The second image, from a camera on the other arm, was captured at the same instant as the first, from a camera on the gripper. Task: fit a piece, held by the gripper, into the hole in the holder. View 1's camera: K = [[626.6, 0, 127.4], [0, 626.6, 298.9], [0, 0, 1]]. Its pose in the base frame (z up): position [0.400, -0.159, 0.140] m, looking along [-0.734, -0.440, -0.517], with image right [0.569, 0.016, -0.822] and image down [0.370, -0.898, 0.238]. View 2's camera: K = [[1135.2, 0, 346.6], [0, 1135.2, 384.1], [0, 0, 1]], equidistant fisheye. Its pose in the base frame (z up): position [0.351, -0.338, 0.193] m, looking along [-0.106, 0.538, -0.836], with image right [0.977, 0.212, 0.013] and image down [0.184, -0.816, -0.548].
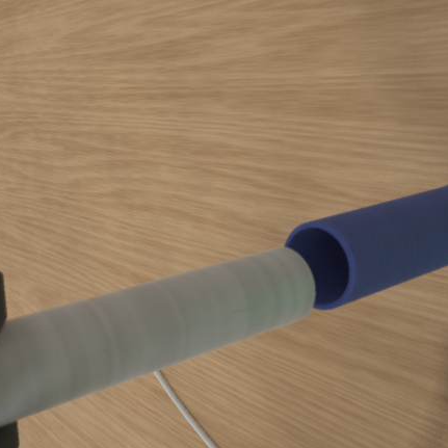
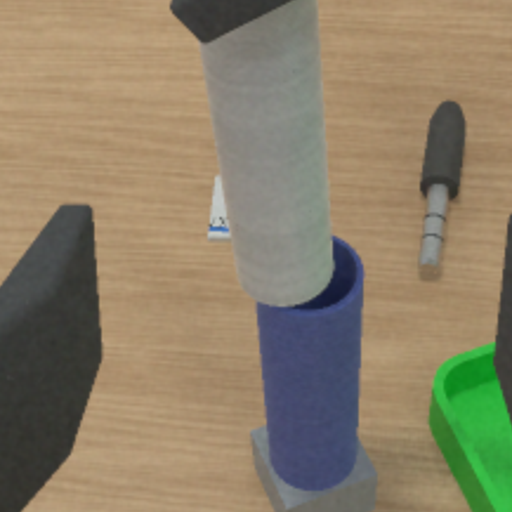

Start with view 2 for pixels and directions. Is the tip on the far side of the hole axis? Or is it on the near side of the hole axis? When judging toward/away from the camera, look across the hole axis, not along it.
Near side
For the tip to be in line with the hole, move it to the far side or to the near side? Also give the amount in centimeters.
0.32 cm to the far side
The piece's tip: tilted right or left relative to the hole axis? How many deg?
2° right
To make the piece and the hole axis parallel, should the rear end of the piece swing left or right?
Right
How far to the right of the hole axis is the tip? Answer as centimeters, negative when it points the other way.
-0.42
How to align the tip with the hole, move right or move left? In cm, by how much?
0.42 cm right
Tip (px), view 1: x=285, y=284
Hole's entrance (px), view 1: x=315, y=266
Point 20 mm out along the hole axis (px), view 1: x=250, y=287
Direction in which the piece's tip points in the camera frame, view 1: [0.84, -0.24, 0.48]
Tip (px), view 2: x=284, y=267
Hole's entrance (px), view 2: x=308, y=271
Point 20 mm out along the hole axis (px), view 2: x=307, y=196
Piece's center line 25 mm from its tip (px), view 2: x=273, y=169
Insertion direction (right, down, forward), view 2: [-0.01, 0.55, 0.84]
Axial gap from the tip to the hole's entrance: 0.54 cm
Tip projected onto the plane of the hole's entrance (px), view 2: x=285, y=286
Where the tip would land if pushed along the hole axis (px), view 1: x=301, y=279
